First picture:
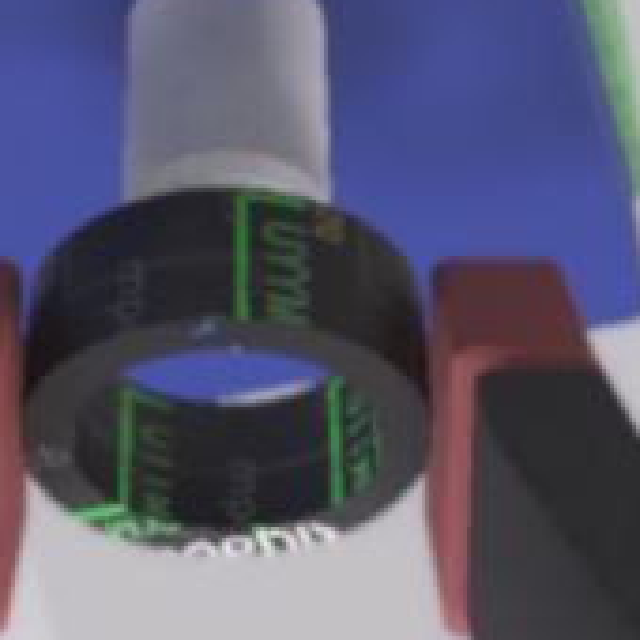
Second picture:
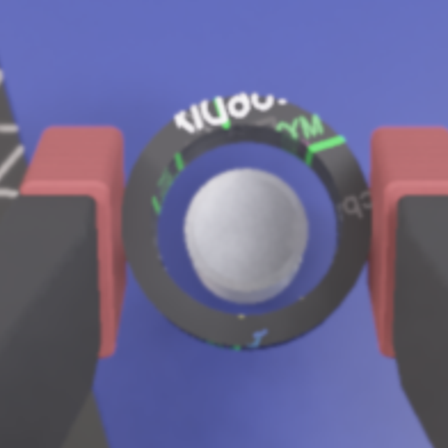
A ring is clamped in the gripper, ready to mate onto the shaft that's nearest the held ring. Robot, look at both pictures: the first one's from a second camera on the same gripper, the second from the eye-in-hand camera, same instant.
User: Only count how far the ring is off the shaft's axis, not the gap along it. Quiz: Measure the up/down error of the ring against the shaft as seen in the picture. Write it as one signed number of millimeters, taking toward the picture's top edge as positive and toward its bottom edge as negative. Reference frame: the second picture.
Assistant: -1.6 mm
